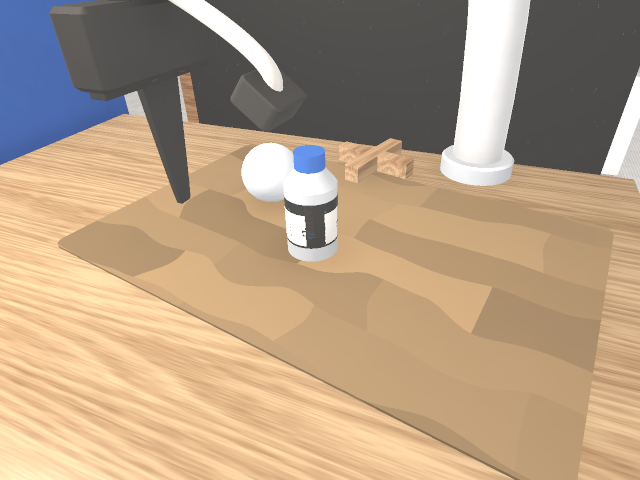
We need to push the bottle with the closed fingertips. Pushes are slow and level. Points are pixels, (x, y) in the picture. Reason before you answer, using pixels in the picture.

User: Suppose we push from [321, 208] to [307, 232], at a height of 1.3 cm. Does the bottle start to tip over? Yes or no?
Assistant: Center of mass: [311, 209]
The push is 1.3 cm up, and the edge of the base is 2.5 cm past the center of mass.
Tipping takes table friction over about 1.9, and most tables have less.
Answer: No
